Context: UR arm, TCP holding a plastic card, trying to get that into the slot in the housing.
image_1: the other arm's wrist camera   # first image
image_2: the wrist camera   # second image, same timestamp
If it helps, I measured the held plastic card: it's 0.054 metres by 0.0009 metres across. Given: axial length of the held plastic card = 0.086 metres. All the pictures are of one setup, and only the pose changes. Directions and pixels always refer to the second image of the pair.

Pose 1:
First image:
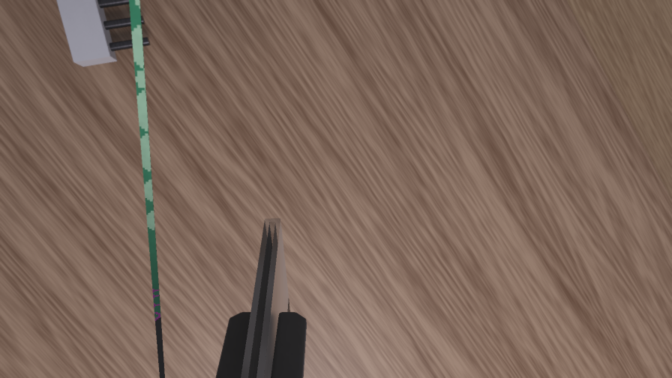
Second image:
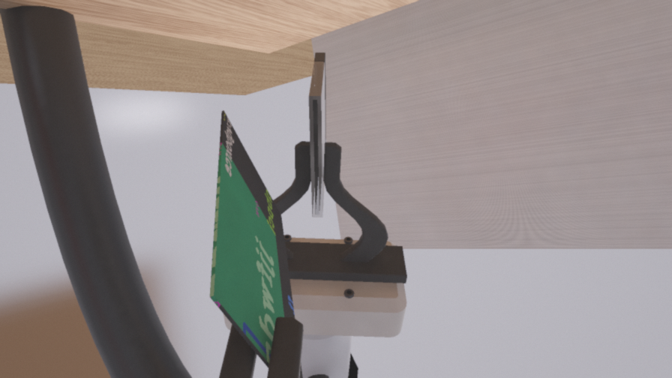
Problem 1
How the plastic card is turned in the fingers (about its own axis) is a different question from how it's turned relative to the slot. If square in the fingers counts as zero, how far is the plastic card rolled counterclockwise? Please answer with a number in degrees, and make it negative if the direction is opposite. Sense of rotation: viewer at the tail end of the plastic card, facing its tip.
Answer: 18.6
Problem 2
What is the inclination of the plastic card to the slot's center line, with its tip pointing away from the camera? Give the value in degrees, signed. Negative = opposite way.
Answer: 2.9
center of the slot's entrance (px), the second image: (316, 162)

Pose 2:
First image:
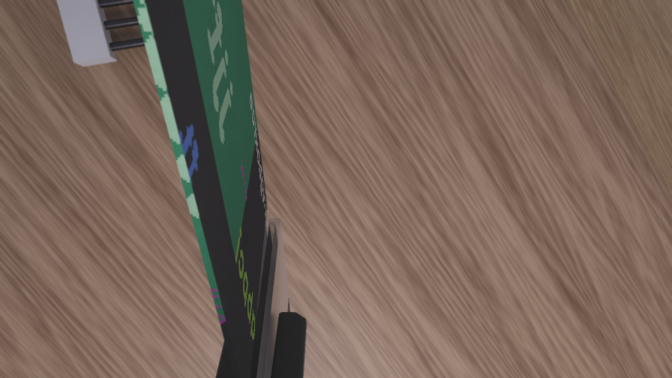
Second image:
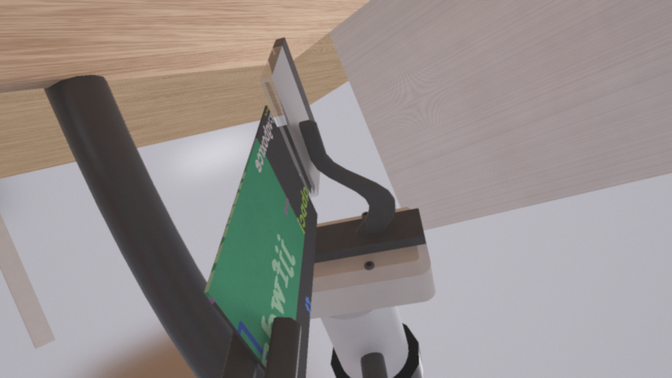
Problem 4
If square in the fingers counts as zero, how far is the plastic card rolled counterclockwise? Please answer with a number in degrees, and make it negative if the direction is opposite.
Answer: 18.7
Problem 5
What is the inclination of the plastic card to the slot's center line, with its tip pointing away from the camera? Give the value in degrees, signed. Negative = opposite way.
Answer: 0.0
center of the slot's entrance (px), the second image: (291, 143)

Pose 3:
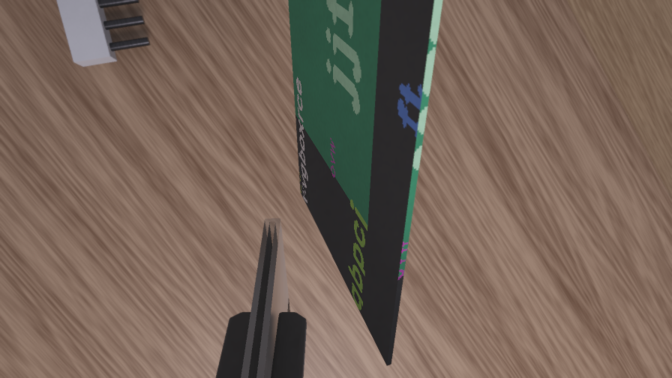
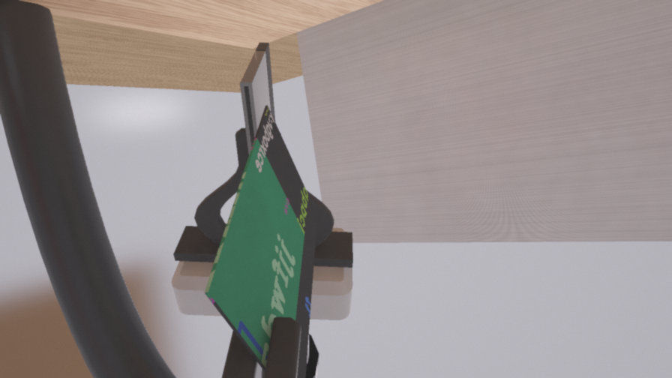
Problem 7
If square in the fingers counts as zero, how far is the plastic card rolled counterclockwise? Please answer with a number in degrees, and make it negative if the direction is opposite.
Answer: 18.6
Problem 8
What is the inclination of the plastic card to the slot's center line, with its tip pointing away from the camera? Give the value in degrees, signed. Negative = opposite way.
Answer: 0.0
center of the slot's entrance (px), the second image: (253, 148)

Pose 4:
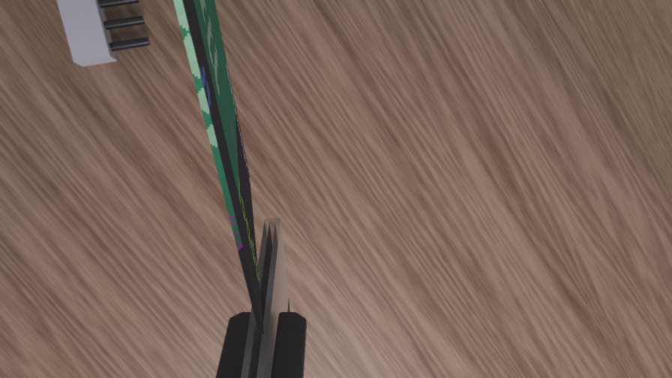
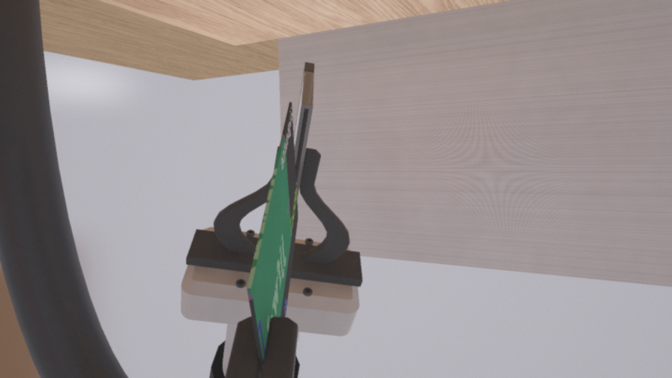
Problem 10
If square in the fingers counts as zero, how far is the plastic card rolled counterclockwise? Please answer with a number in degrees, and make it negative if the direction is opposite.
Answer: 0.0
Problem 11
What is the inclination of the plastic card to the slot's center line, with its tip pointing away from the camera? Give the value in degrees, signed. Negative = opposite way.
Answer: -0.8
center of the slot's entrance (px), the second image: (297, 166)

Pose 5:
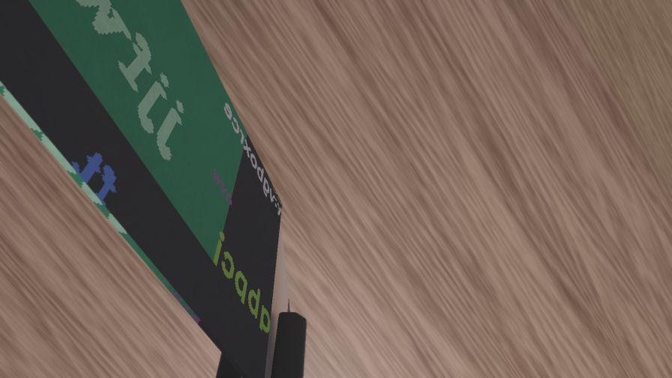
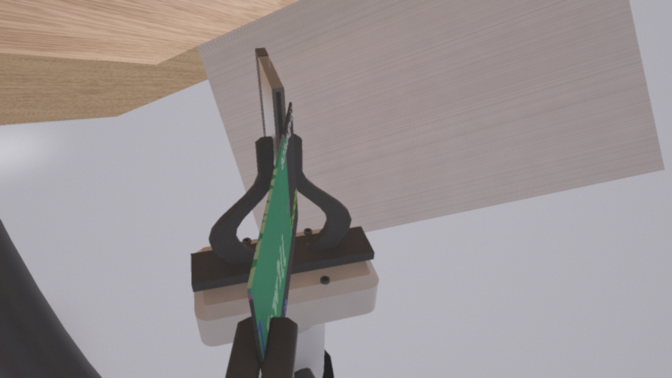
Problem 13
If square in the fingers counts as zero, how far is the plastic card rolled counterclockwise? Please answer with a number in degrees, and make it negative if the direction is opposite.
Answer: 0.0
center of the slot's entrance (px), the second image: (282, 155)
